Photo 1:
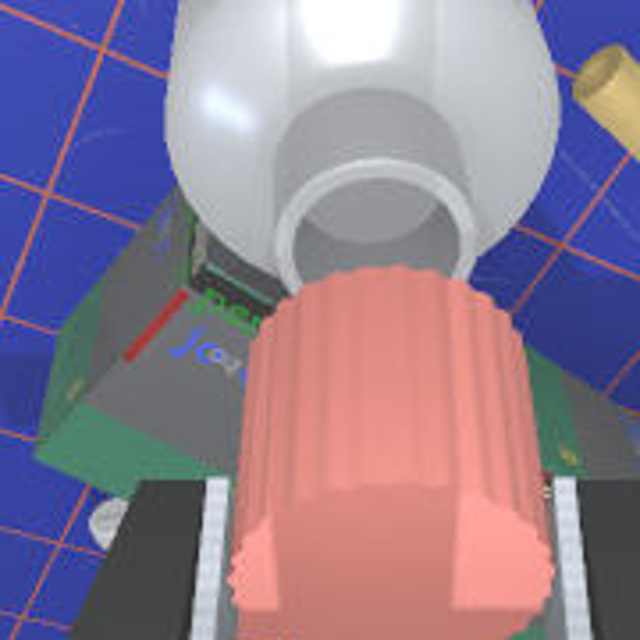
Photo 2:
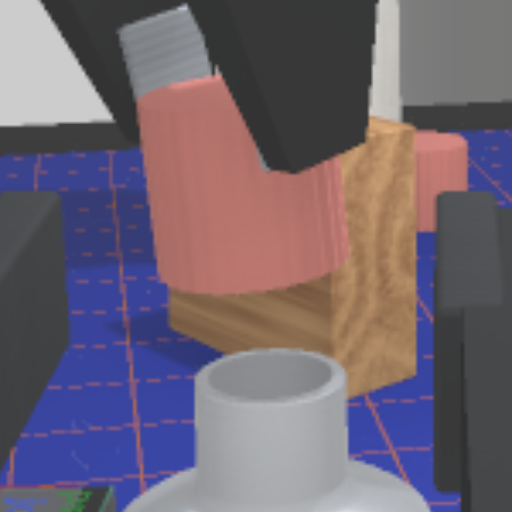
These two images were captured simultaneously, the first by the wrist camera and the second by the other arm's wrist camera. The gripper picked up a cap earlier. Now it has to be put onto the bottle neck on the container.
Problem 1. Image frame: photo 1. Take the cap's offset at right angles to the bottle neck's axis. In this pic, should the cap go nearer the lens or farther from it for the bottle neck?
Nearer
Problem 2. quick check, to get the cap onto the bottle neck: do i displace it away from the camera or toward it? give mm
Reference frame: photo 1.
toward the camera, 2.5 mm
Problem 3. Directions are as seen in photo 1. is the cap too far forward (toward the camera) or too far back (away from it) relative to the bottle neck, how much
too far back, 2.5 mm
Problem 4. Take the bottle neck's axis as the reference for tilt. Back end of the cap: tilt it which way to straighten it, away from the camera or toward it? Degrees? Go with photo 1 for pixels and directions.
Toward the camera, 3°
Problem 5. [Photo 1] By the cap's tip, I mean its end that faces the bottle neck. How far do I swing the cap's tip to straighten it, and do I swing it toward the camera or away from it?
3°, away from the camera
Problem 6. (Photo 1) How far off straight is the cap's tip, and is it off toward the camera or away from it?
3°, toward the camera
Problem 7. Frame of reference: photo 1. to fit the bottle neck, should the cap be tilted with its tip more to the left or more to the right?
left
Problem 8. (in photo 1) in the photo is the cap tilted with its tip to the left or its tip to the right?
right
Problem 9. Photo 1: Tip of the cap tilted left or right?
Right
